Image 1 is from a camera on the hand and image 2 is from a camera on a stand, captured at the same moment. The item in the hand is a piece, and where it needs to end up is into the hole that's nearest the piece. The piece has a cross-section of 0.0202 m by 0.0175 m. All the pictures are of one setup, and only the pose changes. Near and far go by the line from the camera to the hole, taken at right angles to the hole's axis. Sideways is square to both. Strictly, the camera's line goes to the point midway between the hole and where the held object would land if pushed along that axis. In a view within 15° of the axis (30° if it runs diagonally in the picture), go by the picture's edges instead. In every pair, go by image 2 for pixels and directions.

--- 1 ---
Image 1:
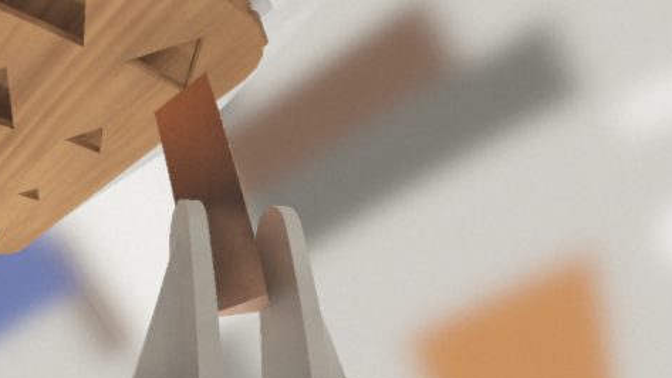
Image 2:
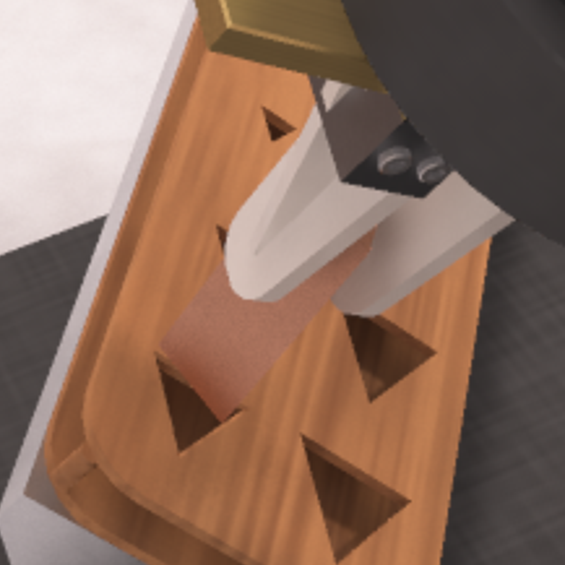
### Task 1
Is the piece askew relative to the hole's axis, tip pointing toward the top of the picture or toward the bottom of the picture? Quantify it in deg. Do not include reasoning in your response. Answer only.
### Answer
7° down

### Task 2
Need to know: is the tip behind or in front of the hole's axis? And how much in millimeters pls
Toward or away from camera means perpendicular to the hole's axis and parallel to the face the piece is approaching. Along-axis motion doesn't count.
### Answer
4 mm in front

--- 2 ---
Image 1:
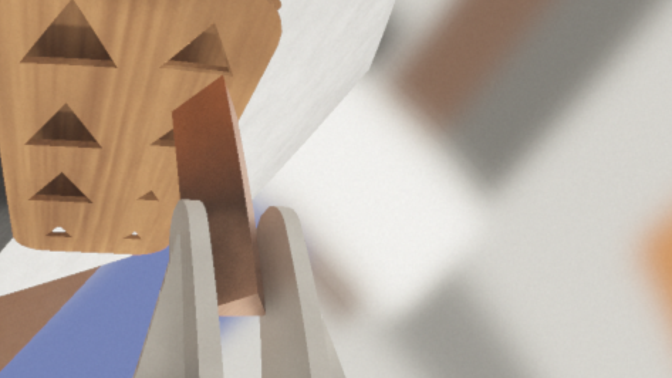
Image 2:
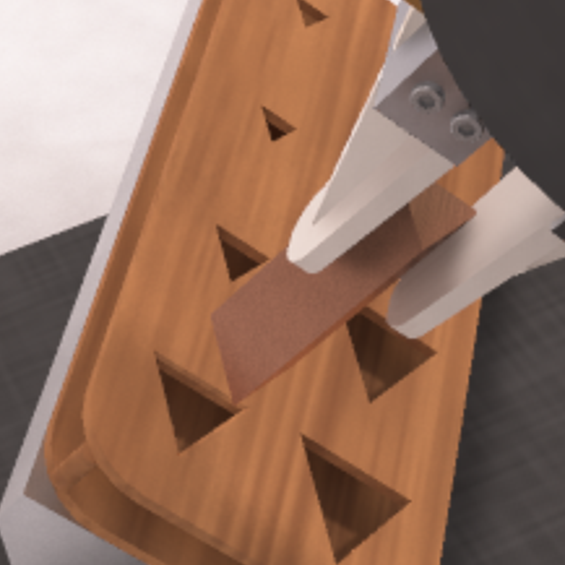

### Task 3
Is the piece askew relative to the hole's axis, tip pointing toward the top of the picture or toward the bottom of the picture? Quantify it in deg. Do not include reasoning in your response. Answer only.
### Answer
0°

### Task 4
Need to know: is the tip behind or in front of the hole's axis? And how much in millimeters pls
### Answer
0 mm
